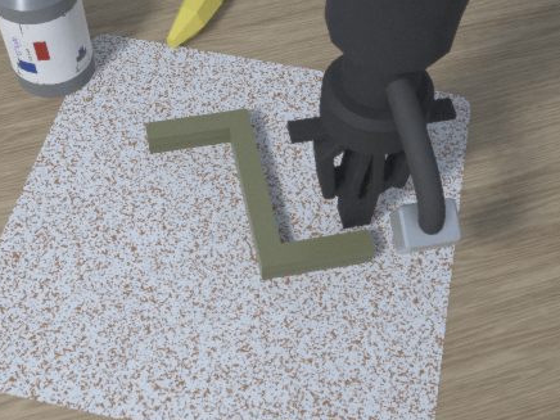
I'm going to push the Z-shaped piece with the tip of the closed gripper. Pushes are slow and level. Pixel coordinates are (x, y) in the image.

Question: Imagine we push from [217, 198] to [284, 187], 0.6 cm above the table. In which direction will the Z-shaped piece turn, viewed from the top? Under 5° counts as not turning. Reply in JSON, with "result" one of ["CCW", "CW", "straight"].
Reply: {"result": "straight"}
